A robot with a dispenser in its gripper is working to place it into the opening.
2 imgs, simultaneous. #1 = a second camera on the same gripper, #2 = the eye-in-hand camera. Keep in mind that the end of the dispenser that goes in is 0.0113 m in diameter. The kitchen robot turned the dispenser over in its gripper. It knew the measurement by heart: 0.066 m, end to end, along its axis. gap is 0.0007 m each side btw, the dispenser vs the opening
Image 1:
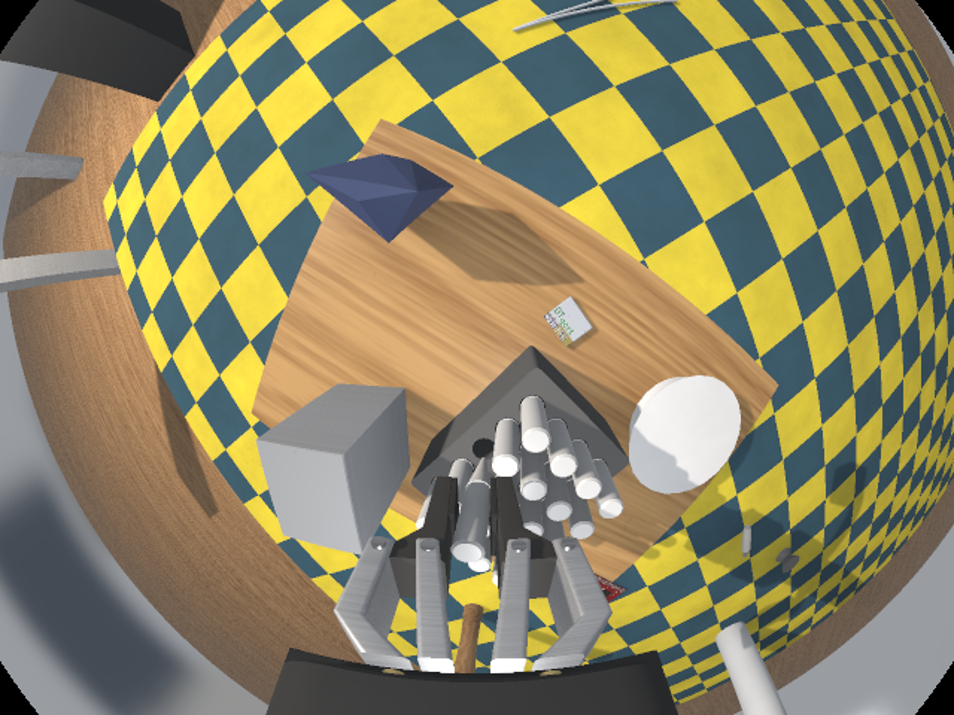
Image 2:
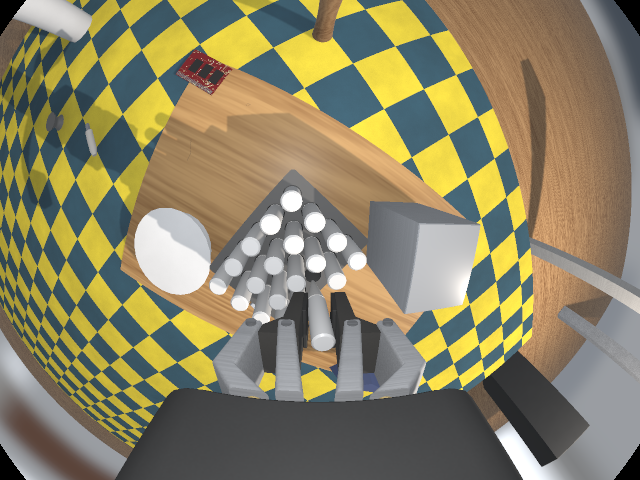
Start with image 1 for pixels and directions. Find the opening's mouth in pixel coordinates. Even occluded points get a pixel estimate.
(484, 449)
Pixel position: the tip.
(484, 459)
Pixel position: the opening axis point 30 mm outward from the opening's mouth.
(478, 480)
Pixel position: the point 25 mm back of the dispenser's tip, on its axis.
(479, 487)
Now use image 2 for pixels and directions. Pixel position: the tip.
(312, 281)
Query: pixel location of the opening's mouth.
(312, 274)
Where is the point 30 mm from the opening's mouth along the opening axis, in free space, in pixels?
(316, 294)
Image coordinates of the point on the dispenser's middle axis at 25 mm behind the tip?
(315, 299)
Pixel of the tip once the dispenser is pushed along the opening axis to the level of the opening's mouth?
(311, 275)
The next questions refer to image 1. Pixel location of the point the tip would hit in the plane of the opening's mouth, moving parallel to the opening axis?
(485, 448)
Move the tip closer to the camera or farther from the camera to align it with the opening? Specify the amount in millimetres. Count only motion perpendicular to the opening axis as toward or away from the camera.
0.3 mm farther
